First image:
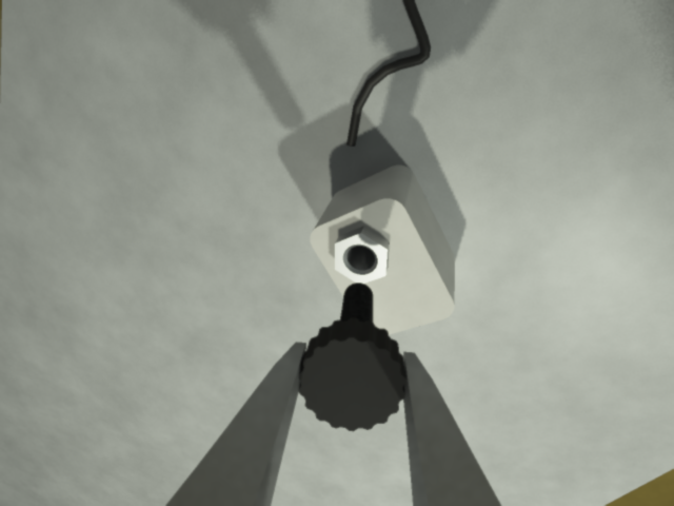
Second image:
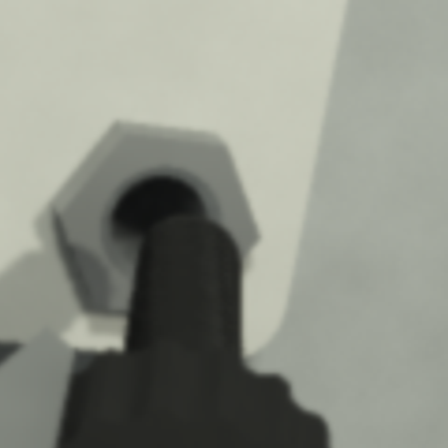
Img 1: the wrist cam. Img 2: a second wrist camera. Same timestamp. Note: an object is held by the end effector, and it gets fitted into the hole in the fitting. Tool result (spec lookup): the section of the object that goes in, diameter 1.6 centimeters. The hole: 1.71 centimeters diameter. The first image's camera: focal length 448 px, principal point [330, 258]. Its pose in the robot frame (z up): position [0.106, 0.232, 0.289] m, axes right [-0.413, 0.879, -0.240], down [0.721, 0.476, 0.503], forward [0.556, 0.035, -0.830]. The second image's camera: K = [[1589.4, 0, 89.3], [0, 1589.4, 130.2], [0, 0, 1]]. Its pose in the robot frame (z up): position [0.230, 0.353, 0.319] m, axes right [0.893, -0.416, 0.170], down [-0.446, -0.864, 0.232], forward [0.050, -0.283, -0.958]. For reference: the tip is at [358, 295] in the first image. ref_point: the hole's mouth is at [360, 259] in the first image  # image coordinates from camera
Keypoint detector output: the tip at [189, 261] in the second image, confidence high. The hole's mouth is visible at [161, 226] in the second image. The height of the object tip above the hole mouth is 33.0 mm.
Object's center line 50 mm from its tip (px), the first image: [355, 341]
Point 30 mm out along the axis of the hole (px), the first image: [349, 288]
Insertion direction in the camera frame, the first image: [0.24, -0.50, 0.83]
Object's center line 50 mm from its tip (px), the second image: [177, 424]
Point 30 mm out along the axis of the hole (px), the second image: [203, 284]
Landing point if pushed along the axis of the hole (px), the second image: [144, 200]
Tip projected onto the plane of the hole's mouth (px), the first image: [369, 263]

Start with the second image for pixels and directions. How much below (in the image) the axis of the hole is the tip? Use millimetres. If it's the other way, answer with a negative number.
-5

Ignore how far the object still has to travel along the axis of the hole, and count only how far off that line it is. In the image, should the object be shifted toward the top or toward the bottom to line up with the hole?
Toward the bottom

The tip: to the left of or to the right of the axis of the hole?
Left

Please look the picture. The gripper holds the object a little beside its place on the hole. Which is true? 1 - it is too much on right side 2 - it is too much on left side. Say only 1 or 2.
2

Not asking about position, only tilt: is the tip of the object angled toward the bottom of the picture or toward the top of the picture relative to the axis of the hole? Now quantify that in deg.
Up, 5°

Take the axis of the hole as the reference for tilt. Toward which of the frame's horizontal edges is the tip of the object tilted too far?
Toward the top edge

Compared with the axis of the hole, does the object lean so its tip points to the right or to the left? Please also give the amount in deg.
Right, 15°

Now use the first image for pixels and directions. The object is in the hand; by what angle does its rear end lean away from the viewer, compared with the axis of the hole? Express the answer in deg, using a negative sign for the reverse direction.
-15

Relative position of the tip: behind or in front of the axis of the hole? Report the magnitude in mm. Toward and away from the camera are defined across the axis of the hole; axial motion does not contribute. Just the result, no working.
0 mm

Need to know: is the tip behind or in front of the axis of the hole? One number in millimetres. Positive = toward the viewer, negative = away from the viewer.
0
